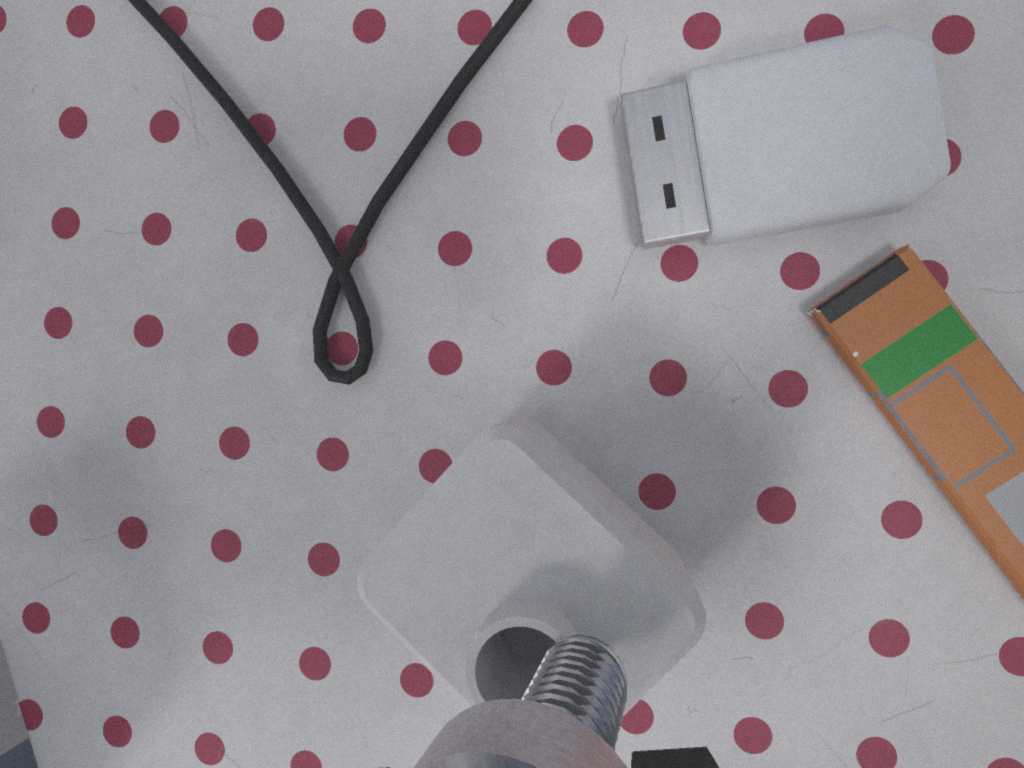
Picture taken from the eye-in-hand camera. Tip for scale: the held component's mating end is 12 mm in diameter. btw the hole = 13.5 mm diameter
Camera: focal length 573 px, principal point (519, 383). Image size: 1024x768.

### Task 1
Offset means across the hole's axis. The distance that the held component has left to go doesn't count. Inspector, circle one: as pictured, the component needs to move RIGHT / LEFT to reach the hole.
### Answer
Left
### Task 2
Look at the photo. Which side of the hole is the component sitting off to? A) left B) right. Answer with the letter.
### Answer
B
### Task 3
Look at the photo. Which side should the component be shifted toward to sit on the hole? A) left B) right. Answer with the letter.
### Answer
A
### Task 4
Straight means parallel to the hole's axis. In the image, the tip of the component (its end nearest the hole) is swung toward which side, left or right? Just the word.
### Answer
right
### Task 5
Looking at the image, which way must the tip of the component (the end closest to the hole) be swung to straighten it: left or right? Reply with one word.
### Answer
left
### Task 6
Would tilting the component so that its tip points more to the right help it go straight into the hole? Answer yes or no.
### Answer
no
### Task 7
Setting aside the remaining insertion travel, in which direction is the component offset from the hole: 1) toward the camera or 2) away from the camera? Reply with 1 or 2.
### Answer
1
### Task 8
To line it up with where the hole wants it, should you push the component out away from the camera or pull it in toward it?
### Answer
Push out
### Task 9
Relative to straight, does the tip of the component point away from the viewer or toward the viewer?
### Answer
toward
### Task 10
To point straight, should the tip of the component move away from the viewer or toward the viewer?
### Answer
away
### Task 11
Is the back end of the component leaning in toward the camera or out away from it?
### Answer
away
